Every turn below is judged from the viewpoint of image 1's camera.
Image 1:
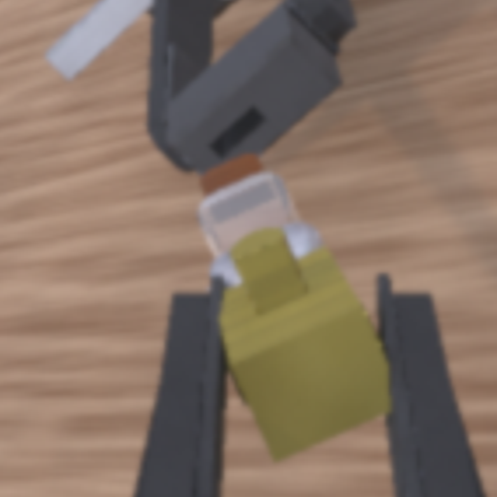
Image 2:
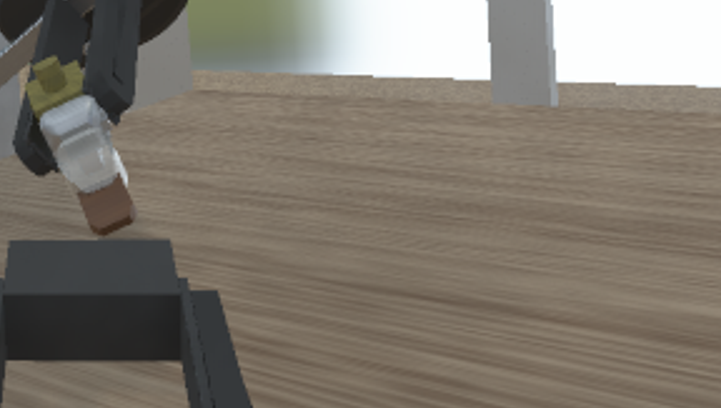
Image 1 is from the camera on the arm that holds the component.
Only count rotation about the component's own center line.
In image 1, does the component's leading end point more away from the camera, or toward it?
away
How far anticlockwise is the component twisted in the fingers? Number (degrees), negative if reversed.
21
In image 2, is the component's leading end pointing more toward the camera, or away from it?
toward
